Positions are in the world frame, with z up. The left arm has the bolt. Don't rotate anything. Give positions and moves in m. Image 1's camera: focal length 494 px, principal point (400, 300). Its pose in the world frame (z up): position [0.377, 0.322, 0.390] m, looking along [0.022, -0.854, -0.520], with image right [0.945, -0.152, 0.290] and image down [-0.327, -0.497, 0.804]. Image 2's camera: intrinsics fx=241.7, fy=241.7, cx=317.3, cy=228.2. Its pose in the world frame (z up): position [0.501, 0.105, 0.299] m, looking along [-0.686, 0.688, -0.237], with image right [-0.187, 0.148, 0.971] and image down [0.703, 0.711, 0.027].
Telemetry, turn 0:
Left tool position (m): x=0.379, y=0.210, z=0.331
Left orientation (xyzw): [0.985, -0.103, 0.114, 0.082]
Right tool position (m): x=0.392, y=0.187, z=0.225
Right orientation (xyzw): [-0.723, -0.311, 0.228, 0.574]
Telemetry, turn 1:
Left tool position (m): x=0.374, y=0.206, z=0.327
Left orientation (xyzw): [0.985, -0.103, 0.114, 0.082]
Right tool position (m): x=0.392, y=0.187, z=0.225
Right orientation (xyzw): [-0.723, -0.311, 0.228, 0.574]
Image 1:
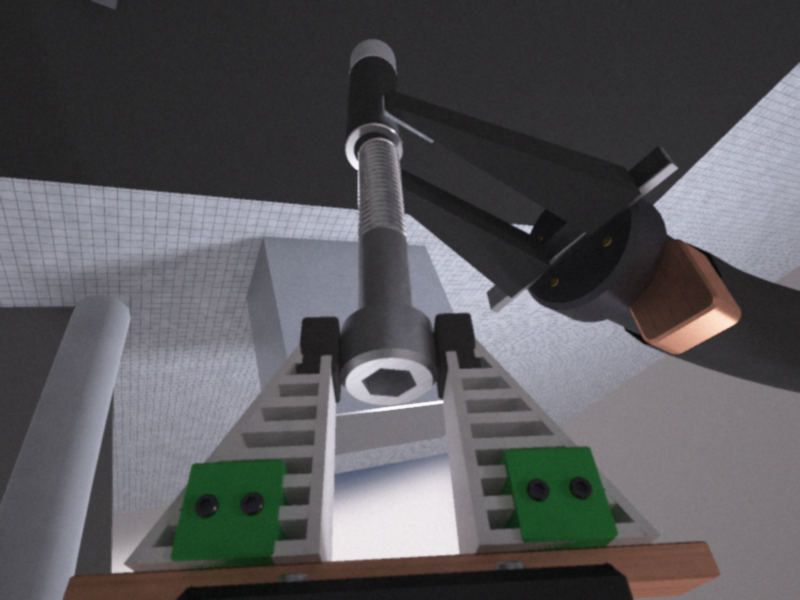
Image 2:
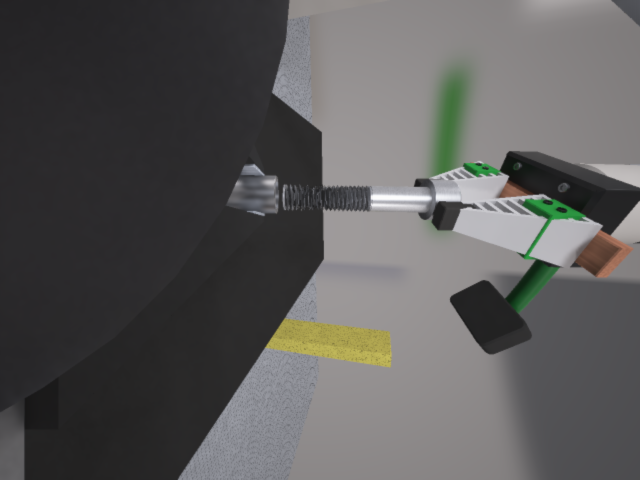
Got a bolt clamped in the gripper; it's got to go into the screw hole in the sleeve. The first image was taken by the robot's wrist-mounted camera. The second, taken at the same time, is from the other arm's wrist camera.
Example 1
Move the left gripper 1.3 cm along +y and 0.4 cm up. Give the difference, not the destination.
x=0.000, y=0.013, z=0.004

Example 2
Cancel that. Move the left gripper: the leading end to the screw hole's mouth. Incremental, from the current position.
x=-0.001, y=-0.001, z=-0.004

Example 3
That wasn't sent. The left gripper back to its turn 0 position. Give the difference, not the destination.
x=0.005, y=0.004, z=0.004
